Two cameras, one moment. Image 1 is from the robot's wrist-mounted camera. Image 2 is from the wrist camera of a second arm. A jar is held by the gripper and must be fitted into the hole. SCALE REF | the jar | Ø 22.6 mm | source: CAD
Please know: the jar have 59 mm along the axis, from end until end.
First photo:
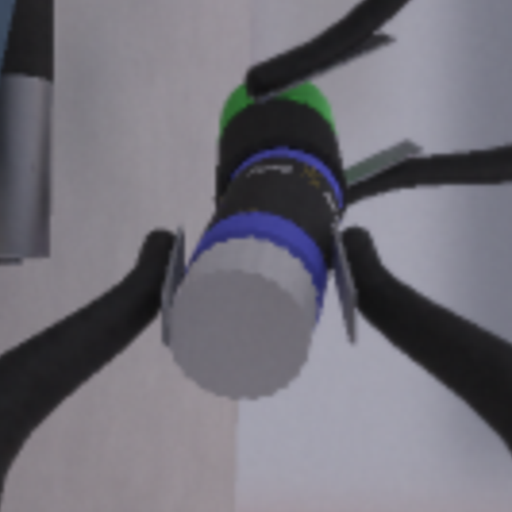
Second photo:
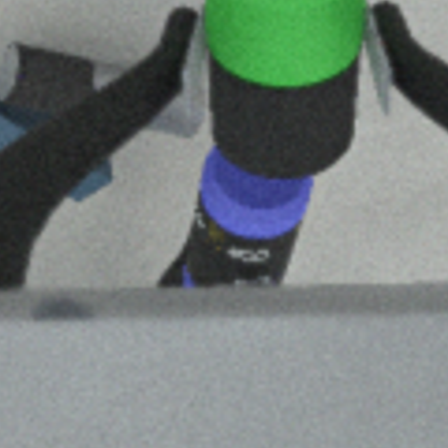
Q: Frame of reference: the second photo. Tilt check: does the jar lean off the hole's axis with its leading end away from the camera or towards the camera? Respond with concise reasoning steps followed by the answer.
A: Leading end at [259, 170]
30 mm back along its center line: [240, 247]
If it were straight, that would be at [259, 261]
The difference has a component of 12.7 px away from the camera
At about 3.72 px/mm, that's 12.7 / 3.72 = 3.4 mm
Its rear end leans asin(3.4 / 30) = 7° that way, so its leading end points towards the camera
Final answer: Towards
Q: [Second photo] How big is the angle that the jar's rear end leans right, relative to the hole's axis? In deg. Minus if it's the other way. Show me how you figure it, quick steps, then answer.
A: Leading end at [259, 170]
30 mm back along its center line: [240, 247]
If it were straight, that would be at [259, 261]
The difference has a component of 19.6 px left
At about 4.51 px/mm, that's 19.6 / 4.51 = 4.3 mm
Its rear end leans asin(4.3 / 30) = 8° that way, so its leading end points right
Final answer: -8
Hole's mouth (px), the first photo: [281, 199]
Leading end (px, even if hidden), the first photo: [285, 200]
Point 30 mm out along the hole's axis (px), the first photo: [285, 270]
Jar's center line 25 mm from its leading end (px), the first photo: [268, 247]
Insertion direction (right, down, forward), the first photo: [0.04, -0.46, 0.89]
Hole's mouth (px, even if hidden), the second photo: [282, 126]
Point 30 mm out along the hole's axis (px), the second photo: [280, 224]
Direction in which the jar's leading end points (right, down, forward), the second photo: [0.14, -0.69, -0.71]
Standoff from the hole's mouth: 10.6 mm
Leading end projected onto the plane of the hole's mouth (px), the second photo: [259, 133]
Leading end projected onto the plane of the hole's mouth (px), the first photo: [283, 178]
